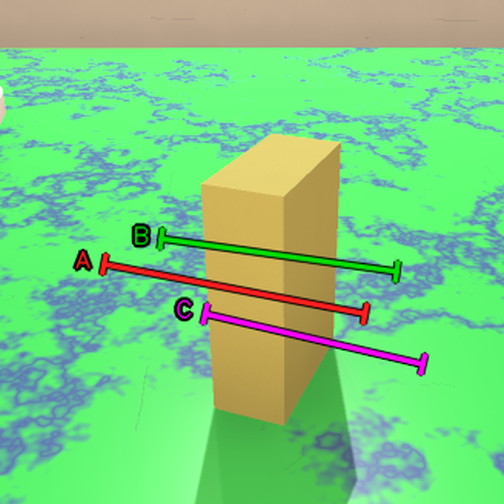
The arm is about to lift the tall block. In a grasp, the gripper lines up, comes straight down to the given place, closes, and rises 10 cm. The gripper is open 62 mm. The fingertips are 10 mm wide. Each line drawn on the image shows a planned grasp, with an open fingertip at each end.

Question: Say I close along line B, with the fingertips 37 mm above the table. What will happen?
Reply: It's held firmly, and lifts cleanly.
